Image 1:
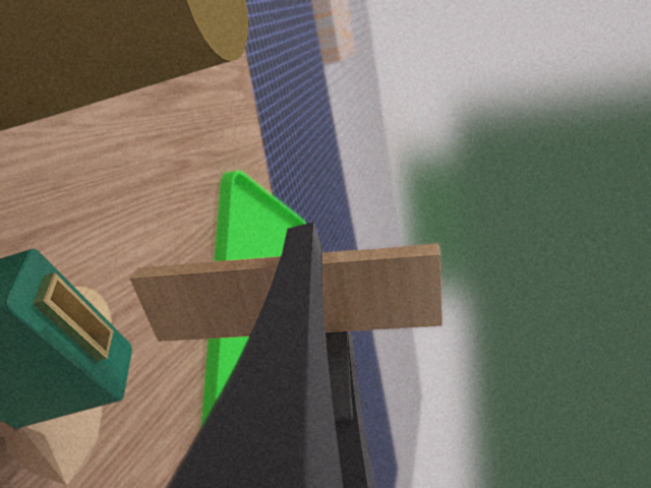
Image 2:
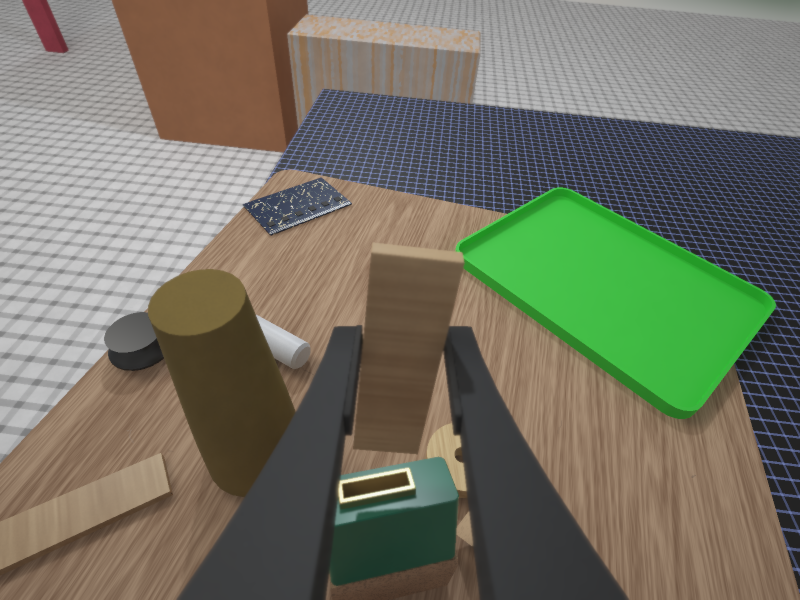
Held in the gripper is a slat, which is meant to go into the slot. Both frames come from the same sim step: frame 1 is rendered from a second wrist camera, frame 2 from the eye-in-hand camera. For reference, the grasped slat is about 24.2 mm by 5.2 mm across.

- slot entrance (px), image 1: (82, 317)
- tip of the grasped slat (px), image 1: (147, 305)
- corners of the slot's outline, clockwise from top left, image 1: (57, 279), (110, 332), (106, 351), (50, 299)
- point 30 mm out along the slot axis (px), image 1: (178, 289)
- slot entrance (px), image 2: (376, 484)
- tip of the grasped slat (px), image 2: (385, 446)
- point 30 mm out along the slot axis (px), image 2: (372, 427)
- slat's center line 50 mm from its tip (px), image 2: (401, 350)
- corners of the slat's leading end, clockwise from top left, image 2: (354, 437), (417, 442), (417, 454), (352, 449)
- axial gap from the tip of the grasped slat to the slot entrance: 1.75 cm
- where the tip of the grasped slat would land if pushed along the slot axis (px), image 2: (387, 478)
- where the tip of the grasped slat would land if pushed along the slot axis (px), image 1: (93, 321)
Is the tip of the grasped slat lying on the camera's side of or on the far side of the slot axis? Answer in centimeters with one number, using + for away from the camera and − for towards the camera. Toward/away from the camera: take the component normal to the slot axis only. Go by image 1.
0.48
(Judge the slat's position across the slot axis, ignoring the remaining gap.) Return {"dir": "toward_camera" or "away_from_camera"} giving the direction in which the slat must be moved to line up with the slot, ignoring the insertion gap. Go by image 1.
{"dir": "toward_camera"}
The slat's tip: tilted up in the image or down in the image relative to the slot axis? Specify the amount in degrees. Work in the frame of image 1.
up, 11°
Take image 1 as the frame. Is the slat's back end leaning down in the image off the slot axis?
yes
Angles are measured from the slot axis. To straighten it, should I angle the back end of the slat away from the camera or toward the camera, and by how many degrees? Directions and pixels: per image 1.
Away from the camera, 4 degrees
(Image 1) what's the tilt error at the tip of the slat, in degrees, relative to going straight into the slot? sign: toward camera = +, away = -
-4°
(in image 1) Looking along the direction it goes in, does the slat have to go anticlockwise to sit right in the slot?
Yes
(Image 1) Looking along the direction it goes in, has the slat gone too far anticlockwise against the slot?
No
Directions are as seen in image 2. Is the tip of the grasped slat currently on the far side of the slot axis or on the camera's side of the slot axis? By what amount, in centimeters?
far side, 0.26 cm
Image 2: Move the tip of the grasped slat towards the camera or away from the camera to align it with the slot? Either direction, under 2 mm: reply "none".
towards
